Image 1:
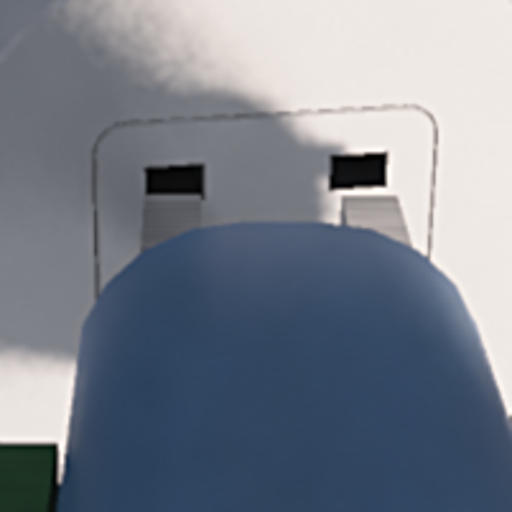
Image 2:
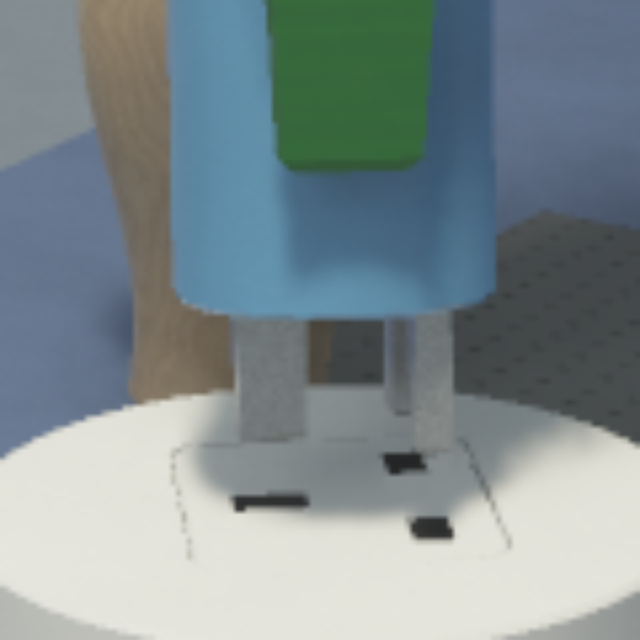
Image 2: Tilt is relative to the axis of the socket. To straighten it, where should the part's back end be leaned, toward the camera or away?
It should be leaned toward the camera.
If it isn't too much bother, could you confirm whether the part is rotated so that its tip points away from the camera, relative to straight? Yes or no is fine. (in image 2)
No
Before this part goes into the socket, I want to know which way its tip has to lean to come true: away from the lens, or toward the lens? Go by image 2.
Away from the lens
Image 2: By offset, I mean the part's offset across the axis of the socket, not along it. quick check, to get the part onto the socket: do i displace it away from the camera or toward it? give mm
toward the camera, 1.1 mm
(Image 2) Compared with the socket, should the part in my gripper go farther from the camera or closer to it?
It should go closer to the camera.
